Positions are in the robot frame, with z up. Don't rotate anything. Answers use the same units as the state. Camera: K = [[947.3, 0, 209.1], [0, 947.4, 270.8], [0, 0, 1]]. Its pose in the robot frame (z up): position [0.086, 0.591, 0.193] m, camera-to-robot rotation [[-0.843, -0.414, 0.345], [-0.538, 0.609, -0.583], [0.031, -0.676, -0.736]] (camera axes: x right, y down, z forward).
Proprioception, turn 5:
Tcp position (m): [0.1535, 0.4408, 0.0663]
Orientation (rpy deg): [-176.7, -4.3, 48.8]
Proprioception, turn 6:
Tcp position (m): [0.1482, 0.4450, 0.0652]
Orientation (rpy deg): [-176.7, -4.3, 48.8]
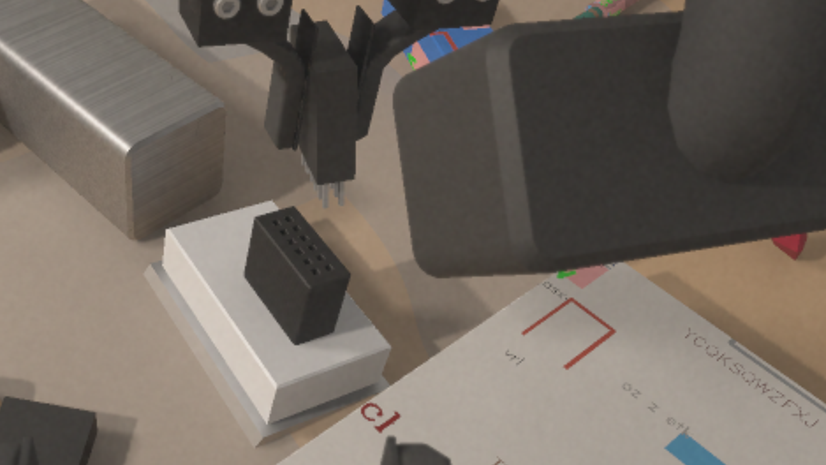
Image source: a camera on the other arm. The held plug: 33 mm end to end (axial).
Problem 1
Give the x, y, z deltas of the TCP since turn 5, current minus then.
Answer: [-0.0053, 0.0042, -0.0011]
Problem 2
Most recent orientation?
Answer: [-176.7, -4.3, 48.8]
